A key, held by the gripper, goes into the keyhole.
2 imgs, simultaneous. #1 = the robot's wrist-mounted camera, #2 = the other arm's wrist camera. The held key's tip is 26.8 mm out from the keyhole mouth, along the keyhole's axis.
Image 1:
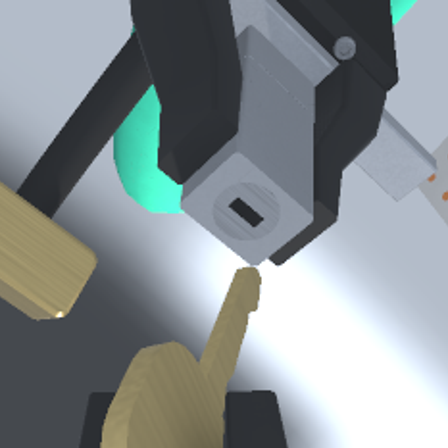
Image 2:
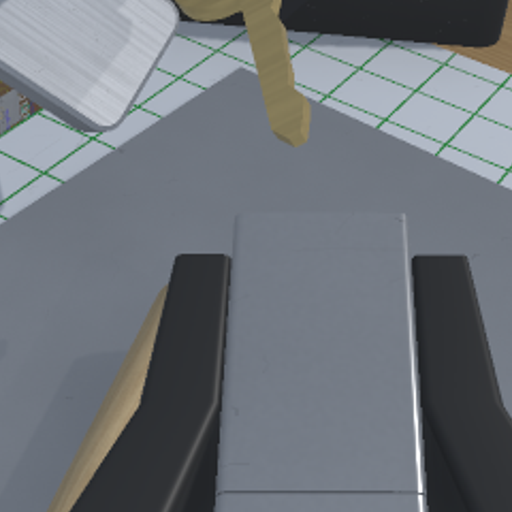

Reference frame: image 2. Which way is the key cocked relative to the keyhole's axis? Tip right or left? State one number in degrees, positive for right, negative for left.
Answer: 11.2
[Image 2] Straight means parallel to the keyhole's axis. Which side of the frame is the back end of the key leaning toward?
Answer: Left
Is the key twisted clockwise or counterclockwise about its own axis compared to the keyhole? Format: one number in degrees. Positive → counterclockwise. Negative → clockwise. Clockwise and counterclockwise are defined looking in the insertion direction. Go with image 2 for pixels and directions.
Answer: -25.2
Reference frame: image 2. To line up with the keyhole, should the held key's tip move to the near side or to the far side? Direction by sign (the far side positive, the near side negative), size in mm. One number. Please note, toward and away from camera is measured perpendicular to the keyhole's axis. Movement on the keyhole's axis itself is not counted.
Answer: -7
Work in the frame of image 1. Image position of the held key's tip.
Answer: (253,274)
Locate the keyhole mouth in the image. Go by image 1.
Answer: (246,212)
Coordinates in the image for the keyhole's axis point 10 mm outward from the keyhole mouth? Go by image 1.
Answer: (243,246)
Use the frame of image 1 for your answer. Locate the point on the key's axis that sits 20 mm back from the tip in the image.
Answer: (226,346)
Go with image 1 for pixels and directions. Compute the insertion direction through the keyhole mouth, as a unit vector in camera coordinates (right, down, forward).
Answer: [0.10, -0.75, 0.66]
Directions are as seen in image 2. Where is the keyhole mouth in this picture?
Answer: (321,258)
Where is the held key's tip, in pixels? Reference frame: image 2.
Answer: (297,140)
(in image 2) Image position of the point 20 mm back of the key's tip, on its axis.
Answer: (273,46)
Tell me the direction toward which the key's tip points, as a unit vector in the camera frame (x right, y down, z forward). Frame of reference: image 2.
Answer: [0.19, 0.78, -0.59]
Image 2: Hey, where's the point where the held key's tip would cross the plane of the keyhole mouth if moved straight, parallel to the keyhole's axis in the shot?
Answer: (294,294)
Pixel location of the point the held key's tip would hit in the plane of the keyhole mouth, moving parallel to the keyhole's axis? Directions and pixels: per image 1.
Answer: (260,177)
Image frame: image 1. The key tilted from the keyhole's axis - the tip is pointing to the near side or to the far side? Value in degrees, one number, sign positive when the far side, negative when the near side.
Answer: 7.1
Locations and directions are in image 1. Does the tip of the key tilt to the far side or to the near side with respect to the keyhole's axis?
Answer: far side
